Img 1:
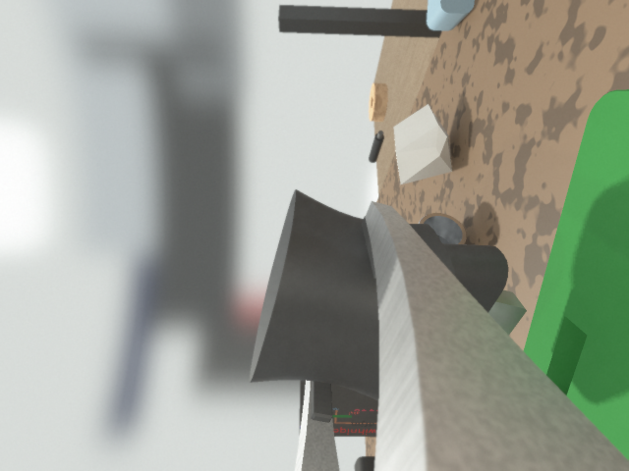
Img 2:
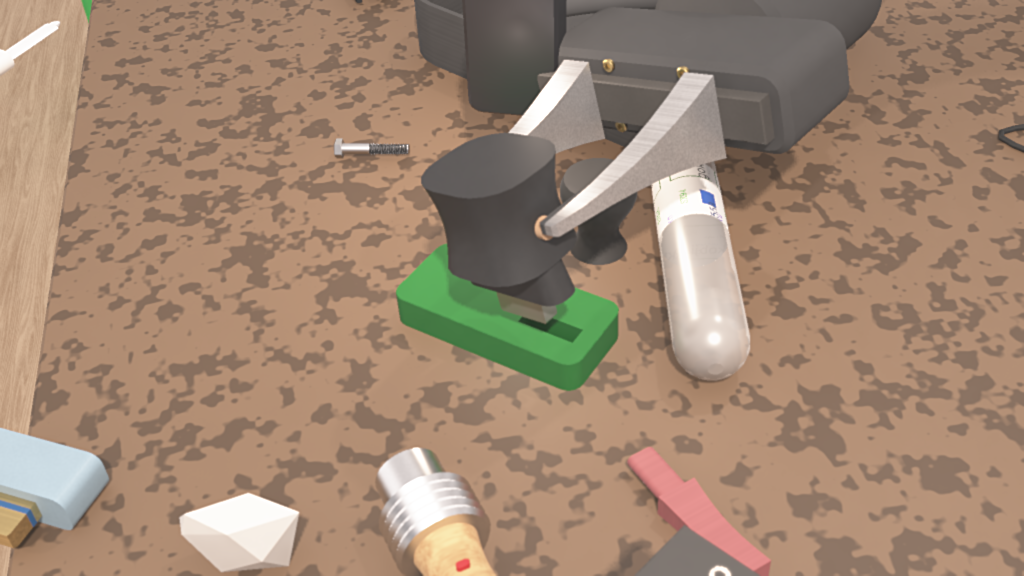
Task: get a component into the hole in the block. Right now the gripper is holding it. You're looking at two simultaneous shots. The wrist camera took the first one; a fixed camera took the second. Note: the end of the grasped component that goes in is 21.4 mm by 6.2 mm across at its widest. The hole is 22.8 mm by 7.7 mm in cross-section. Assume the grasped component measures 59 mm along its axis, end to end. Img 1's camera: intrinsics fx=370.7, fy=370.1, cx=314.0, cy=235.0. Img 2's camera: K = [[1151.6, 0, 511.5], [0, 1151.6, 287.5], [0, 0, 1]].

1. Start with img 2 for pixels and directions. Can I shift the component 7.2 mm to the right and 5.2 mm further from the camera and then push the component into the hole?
Not yet. Tilt the component's tail end 10.8° to the right and 9.2° nearer to the camera, pivoting on its tip. Roll it 8.7° anticlockwise, as seen from its tail end. Then make that move, and slide it straight in.
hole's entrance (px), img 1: (562, 365)
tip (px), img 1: (499, 332)
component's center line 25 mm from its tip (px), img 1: (408, 311)
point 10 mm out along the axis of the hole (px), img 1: (520, 364)
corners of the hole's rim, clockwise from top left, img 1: (564, 315), (587, 335), (559, 415), (541, 391)
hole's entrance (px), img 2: (550, 325)
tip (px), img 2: (529, 312)
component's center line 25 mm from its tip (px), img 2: (512, 252)
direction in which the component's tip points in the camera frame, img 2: [0.24, 0.82, 0.52]
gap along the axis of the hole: 11.8 mm
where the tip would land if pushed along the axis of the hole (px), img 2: (530, 336)
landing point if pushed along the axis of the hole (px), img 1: (545, 333)
